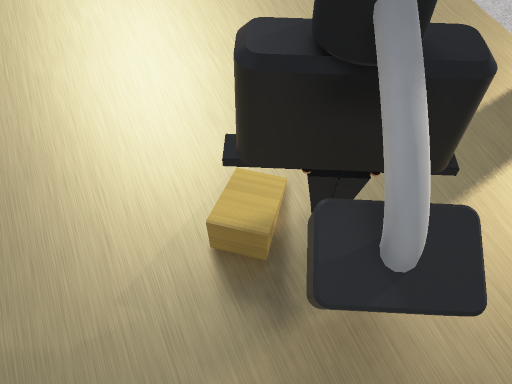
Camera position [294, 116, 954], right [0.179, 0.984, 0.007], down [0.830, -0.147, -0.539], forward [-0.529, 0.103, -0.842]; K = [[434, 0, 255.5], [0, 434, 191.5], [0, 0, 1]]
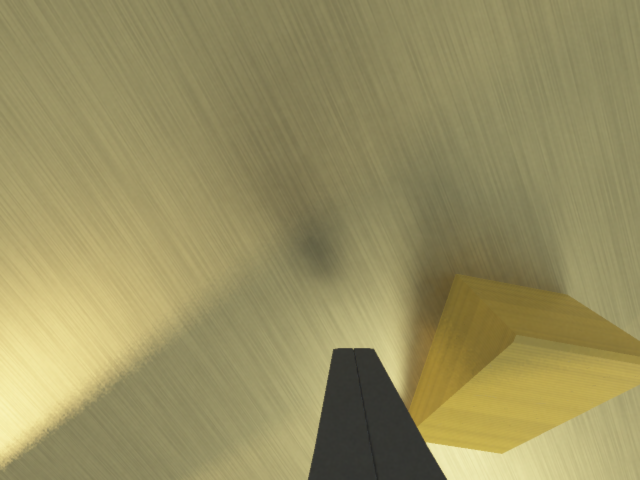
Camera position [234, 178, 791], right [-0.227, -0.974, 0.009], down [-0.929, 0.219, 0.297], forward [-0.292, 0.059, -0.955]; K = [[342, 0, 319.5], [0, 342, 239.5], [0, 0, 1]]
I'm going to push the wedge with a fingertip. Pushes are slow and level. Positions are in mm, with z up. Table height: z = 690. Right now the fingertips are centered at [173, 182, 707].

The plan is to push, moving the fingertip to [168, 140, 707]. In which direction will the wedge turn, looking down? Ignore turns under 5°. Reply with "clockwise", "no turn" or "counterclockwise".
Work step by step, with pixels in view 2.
The push goes from [353, 353] to [501, 339].
In view 2, it goes mostly right.
The center of mass is at [506, 368]. Projected to the push's height, it's at [515, 380].
The push's line passes above the center of mass.
Pushing right, above the center of mass, turns it clockwise.
Answer: clockwise

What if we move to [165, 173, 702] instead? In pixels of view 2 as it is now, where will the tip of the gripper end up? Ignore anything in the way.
[383, 357]

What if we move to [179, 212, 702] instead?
[249, 345]

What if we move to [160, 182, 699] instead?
[358, 369]

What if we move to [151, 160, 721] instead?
[455, 438]

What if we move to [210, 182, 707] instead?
[324, 233]
